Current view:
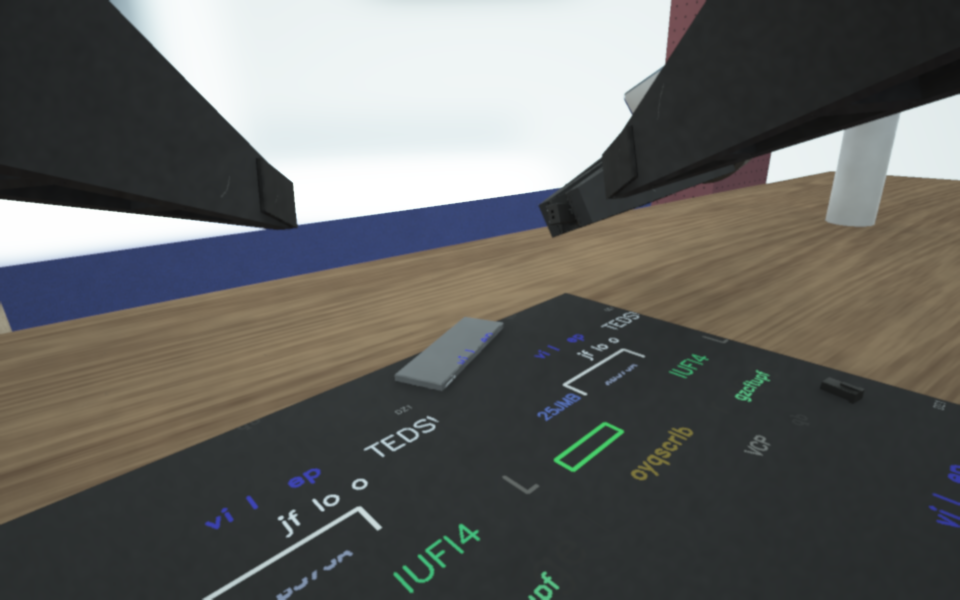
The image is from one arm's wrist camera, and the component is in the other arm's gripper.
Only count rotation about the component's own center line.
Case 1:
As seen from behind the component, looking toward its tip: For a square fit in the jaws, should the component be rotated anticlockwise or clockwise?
Clockwise

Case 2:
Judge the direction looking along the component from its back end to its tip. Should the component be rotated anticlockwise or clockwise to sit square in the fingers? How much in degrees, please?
Clockwise, 7.2°

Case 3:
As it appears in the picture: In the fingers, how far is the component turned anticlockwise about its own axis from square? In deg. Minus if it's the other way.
-7.2
